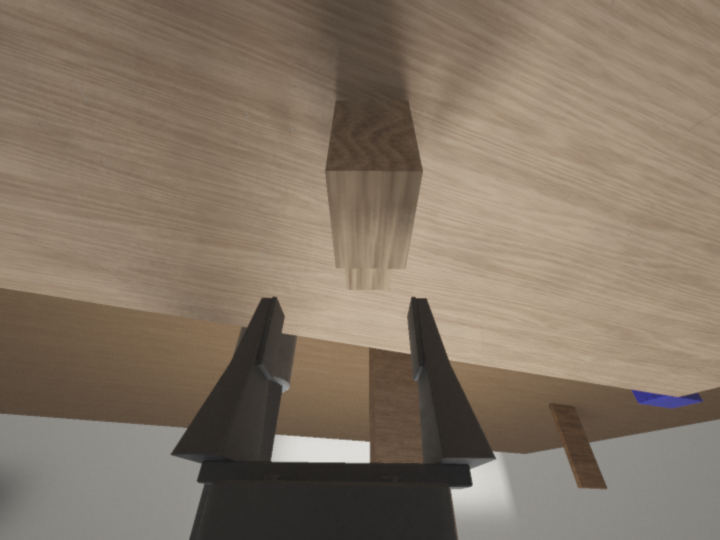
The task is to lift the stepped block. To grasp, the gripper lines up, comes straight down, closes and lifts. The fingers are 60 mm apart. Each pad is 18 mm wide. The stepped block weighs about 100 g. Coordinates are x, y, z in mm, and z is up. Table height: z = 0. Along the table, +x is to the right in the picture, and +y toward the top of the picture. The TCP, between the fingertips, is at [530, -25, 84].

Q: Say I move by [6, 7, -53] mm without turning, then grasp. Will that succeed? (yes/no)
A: yes

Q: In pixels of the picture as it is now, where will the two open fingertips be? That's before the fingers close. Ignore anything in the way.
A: [306, 219] and [412, 219]

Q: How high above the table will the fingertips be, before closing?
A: 31 mm

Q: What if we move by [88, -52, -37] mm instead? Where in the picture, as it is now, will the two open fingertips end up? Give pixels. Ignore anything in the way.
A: [435, 301] and [524, 301]

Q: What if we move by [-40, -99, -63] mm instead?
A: [272, 303] and [341, 304]
